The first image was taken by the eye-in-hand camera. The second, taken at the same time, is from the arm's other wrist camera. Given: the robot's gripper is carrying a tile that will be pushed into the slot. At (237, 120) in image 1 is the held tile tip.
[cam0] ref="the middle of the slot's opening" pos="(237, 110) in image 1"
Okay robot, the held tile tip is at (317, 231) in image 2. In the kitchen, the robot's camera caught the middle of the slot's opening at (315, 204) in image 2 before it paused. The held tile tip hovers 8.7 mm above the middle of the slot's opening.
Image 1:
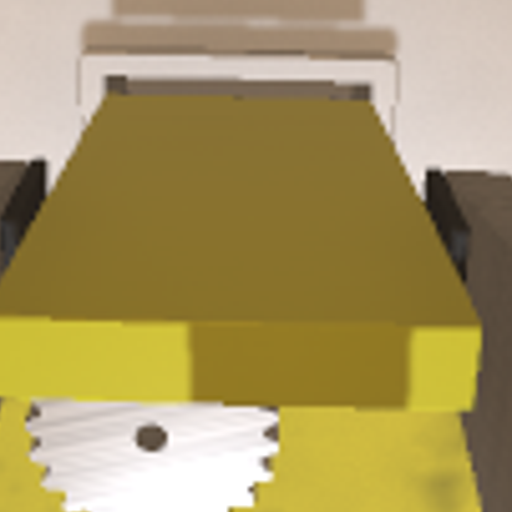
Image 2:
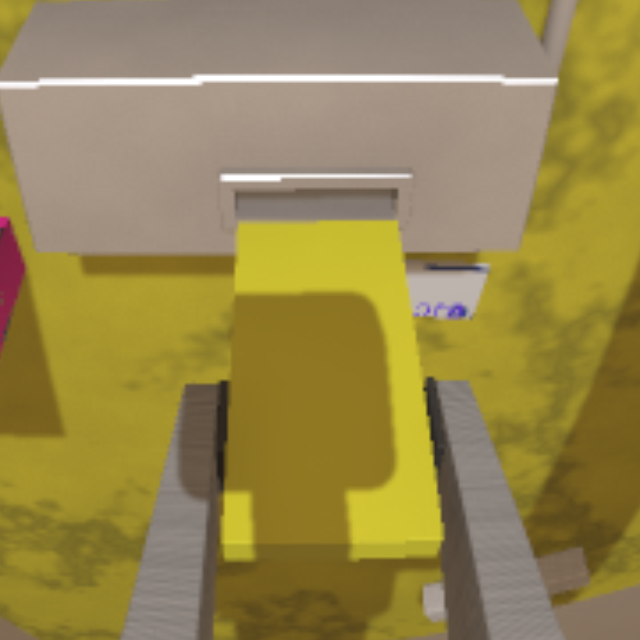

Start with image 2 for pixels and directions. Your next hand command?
It's lined up and straight, so push it straight in.
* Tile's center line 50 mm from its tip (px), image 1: (234, 245)
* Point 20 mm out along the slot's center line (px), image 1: (237, 145)
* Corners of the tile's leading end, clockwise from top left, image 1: (105, 93), (371, 100), (368, 147), (105, 141)
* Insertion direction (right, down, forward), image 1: [0.01, -0.28, 0.96]
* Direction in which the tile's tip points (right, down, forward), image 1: [0.01, -0.28, 0.96]
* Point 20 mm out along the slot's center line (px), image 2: (319, 266)
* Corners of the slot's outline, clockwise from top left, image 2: (233, 189), (398, 188), (395, 218), (235, 219)
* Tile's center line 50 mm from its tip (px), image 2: (327, 422)
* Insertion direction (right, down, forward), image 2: [0.02, -0.62, 0.78]
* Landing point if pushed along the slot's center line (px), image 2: (315, 206)
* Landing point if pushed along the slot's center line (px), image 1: (238, 106)
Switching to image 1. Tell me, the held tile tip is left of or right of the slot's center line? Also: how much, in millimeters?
0 mm
